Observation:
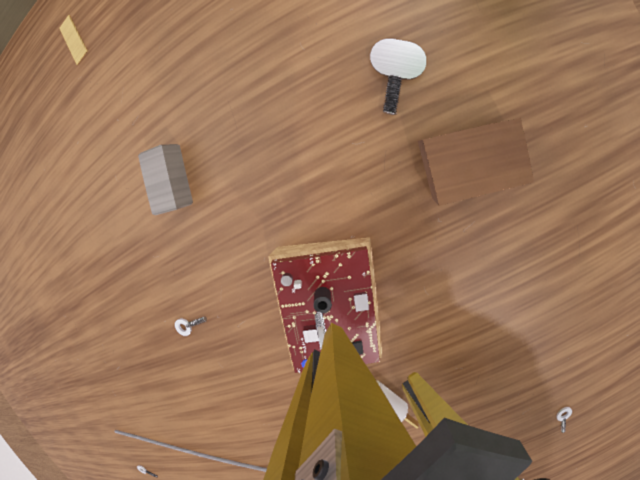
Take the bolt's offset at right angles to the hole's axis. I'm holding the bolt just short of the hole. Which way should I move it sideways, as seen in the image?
Right.
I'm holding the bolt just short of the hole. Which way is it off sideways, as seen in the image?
Left.
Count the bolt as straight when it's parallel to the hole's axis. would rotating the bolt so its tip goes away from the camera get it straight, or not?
yes
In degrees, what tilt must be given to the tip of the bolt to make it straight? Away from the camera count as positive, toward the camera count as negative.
+5°
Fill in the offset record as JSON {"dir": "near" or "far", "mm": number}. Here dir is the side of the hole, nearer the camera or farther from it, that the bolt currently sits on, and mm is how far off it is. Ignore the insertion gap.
{"dir": "far", "mm": 3.5}
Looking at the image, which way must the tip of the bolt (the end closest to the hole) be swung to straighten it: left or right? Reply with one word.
right
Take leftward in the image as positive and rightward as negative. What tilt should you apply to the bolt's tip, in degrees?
-5°
